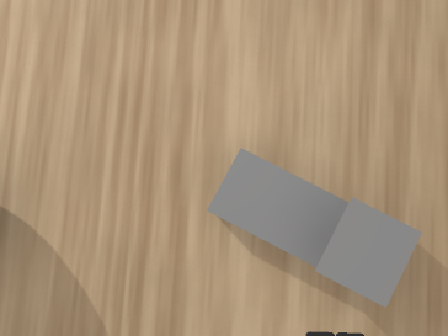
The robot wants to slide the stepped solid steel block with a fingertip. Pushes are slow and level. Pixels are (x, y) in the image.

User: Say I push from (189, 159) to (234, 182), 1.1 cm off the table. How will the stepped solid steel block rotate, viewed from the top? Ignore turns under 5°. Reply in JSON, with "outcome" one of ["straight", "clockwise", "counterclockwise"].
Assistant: {"outcome": "straight"}
